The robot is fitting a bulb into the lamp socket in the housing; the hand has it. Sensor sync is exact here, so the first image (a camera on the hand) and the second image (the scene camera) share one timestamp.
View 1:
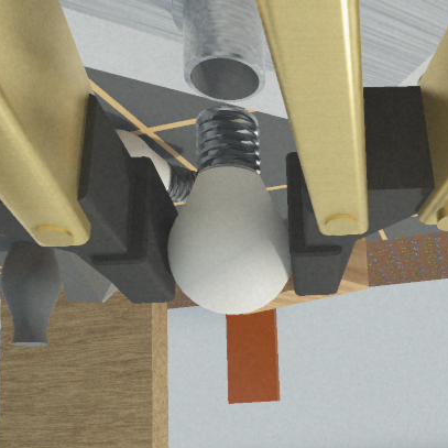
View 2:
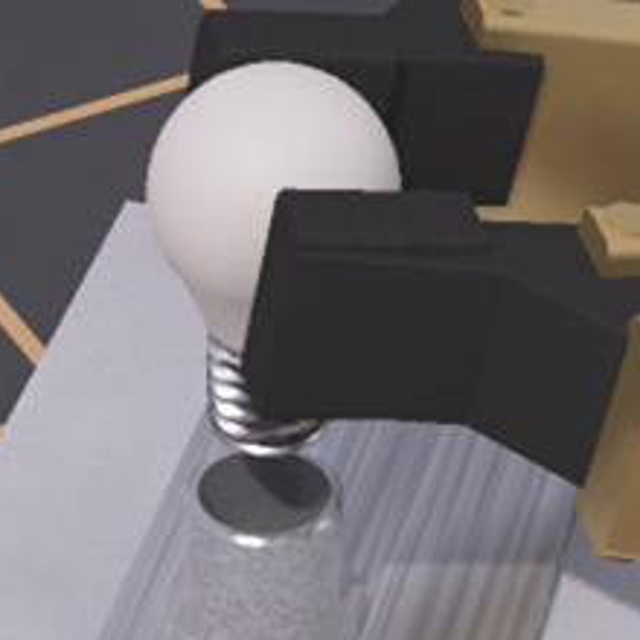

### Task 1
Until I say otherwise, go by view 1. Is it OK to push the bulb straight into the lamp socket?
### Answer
Yes. It's lined up and straight, so guide it straight in.
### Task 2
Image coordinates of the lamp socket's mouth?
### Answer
(225, 80)
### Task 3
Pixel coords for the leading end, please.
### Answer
(227, 121)
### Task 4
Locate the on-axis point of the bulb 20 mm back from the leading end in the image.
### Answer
(231, 222)
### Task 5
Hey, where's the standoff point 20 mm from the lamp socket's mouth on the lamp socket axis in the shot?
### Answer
(228, 178)
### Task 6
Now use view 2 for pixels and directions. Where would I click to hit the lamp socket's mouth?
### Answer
(264, 490)
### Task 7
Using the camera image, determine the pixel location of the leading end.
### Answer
(269, 420)
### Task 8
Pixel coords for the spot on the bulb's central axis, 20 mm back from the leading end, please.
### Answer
(272, 245)
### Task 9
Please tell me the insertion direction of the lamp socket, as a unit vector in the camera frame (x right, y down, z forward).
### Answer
[0.04, 0.73, 0.68]
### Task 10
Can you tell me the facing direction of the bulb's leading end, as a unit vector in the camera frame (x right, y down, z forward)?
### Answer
[0.04, 0.73, 0.69]
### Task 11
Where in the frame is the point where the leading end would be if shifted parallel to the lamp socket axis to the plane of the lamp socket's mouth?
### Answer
(267, 491)
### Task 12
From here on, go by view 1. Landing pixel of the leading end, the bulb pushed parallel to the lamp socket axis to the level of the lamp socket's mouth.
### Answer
(226, 79)
